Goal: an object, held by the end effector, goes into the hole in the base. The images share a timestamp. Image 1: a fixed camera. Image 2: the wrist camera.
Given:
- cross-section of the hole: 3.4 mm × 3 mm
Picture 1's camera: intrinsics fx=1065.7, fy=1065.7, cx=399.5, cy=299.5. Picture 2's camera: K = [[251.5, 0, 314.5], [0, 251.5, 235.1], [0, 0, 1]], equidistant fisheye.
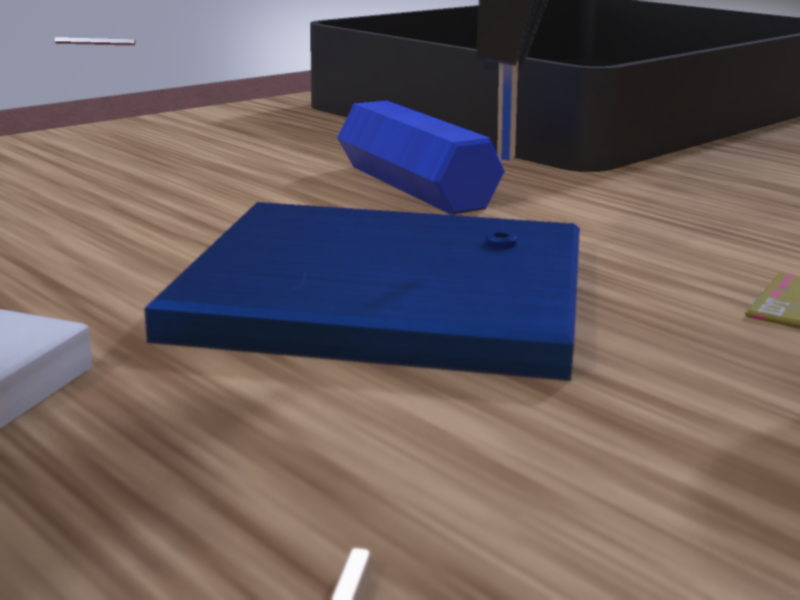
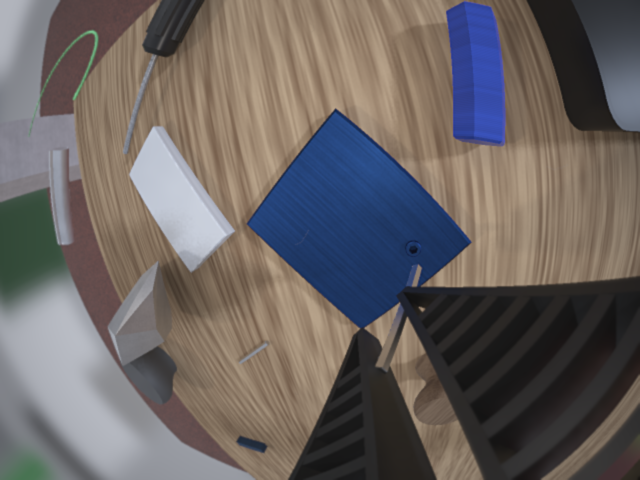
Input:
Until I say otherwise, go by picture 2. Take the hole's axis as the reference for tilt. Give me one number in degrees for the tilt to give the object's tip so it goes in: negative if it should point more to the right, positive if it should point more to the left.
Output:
+16°
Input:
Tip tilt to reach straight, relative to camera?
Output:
10° away from the camera.
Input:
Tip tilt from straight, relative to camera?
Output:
10° toward the camera.
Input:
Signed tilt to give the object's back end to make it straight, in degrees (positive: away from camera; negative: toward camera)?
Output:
-10°
